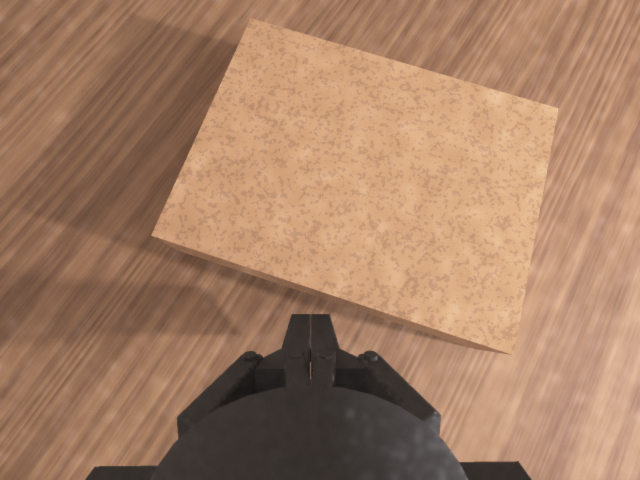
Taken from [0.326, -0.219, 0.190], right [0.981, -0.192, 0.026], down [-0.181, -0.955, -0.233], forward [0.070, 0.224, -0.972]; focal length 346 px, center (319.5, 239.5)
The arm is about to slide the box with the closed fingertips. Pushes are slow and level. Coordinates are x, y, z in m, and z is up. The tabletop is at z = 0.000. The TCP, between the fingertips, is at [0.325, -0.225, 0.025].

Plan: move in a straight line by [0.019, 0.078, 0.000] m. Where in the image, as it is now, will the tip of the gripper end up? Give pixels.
[318, 173]

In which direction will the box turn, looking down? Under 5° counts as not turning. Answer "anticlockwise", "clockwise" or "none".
clockwise

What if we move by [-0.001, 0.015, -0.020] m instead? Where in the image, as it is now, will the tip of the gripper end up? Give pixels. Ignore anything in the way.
[304, 305]

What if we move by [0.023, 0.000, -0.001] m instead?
[358, 325]
